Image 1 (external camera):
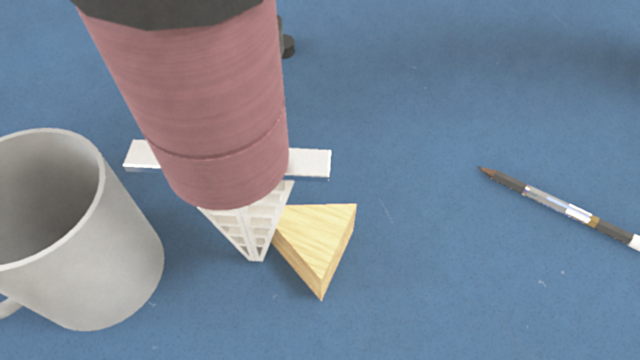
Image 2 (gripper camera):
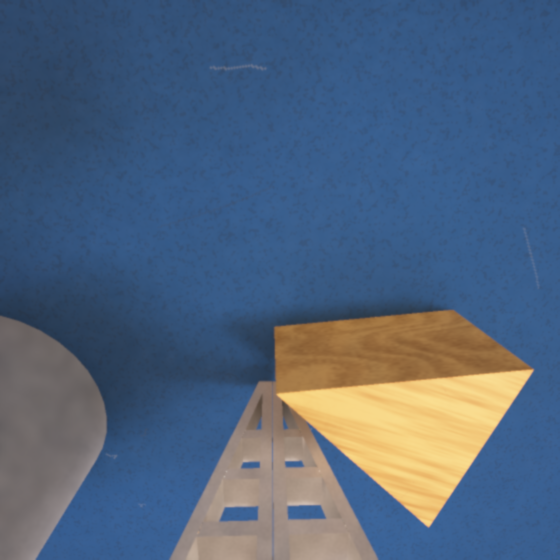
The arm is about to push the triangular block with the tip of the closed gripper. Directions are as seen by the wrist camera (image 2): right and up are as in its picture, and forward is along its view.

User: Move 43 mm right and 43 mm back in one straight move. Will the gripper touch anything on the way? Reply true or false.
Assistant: true

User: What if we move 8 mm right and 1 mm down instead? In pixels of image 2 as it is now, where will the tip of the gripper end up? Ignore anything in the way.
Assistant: [292, 392]

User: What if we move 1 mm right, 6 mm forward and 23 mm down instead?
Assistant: [275, 443]
